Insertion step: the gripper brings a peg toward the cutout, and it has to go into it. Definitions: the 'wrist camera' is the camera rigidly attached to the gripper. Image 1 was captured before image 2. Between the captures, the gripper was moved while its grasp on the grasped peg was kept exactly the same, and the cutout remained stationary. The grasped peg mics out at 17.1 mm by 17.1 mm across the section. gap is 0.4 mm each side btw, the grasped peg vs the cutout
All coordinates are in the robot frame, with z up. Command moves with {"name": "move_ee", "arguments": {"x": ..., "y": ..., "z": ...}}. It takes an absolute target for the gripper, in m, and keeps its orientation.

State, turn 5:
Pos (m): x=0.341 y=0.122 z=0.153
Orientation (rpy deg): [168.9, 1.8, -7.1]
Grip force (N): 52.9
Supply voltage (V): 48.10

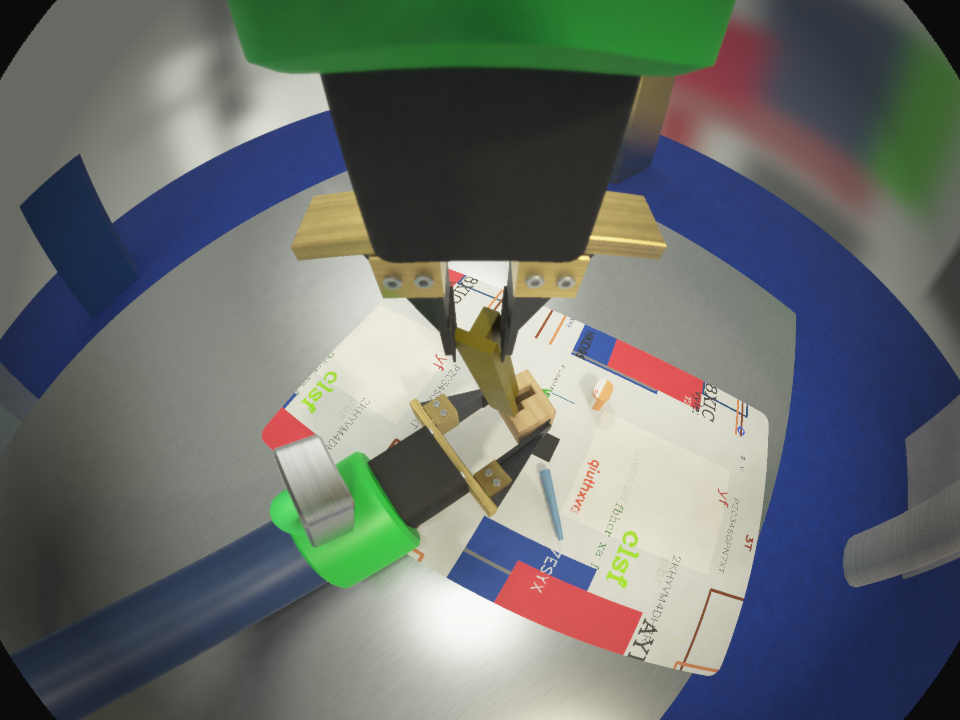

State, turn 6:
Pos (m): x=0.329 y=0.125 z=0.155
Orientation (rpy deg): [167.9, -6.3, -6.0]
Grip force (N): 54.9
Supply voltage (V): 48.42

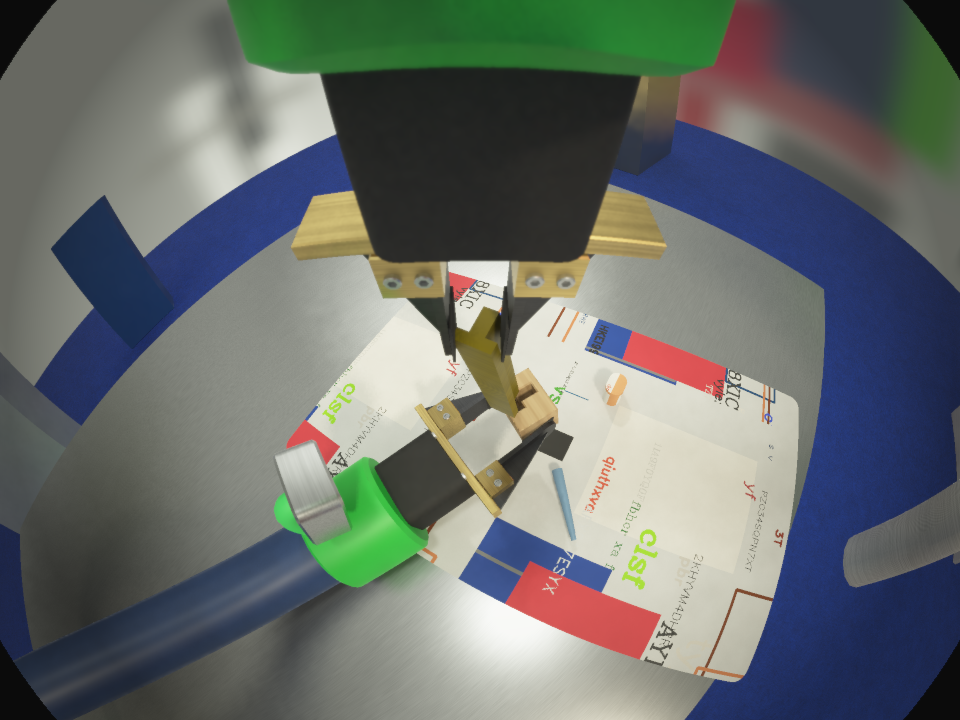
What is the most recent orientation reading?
[167.9, -6.3, -6.0]
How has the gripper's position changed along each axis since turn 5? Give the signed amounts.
x=-0.012 y=0.003 z=0.002
